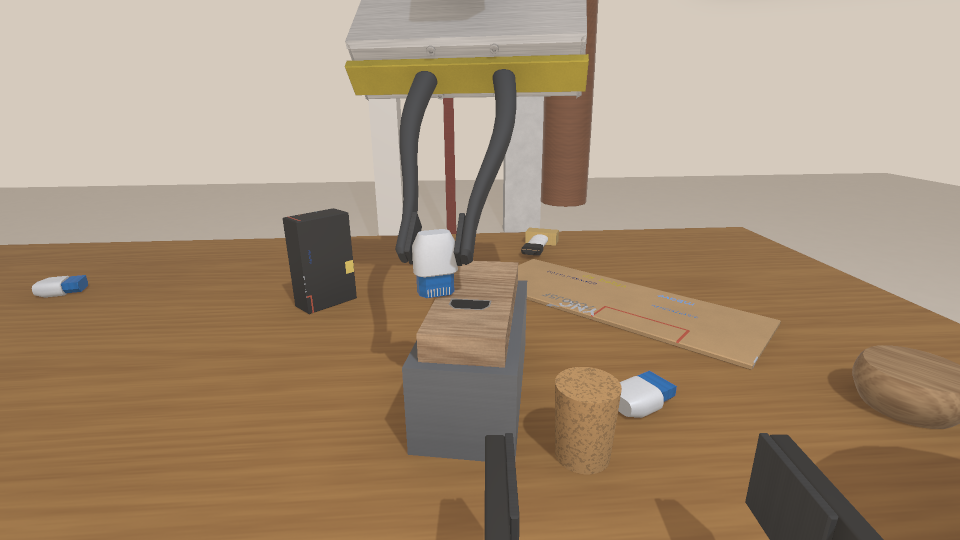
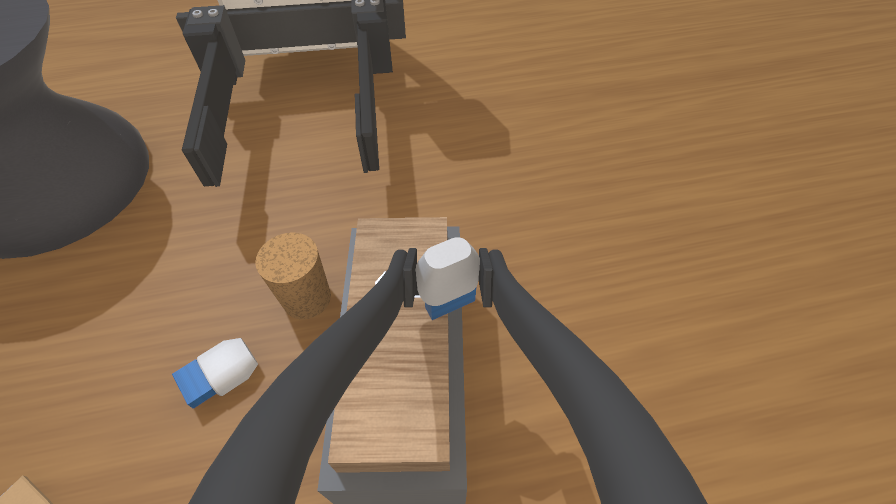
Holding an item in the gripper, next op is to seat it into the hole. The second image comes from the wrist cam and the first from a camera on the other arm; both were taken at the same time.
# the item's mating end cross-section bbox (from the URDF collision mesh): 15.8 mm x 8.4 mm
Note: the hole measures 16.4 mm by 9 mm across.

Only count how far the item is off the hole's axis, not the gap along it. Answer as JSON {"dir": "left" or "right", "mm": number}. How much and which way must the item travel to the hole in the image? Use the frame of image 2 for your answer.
{"dir": "left", "mm": 15.0}
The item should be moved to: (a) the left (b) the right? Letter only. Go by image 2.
a
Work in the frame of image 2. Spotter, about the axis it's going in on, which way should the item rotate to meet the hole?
Clockwise
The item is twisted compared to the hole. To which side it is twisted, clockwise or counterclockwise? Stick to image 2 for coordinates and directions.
Counterclockwise
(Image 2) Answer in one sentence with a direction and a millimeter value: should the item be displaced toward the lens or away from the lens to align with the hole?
It should be displaced 9.0 mm away from the lens.
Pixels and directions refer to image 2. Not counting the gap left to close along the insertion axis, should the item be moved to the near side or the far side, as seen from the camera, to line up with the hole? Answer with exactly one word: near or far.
far
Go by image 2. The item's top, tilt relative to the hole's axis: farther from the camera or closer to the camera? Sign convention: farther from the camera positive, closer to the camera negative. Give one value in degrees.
-1
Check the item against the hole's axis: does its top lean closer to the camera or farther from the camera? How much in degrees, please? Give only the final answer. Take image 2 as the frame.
1° closer
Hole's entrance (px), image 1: [469, 304]
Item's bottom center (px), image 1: [436, 293]
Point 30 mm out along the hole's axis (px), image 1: [468, 236]
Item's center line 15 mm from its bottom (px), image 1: [435, 261]
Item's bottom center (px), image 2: [448, 300]
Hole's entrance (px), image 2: [401, 284]
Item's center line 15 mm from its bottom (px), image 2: [448, 276]
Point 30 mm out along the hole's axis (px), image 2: [392, 230]
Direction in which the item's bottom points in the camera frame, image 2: [0.00, 0.57, 0.82]
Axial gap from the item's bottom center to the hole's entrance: 0.12 cm
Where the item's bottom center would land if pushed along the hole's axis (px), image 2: [448, 302]
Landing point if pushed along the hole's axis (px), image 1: [436, 295]
